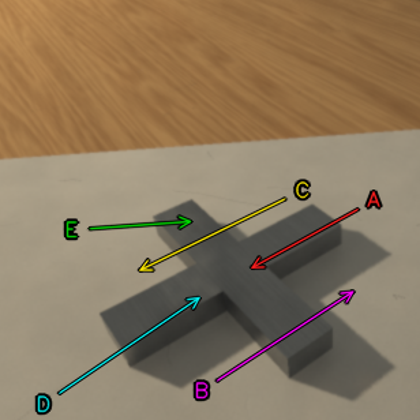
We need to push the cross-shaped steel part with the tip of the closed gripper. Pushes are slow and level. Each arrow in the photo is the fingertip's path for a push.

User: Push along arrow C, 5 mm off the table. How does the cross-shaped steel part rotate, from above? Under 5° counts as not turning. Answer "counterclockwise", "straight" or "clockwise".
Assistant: counterclockwise
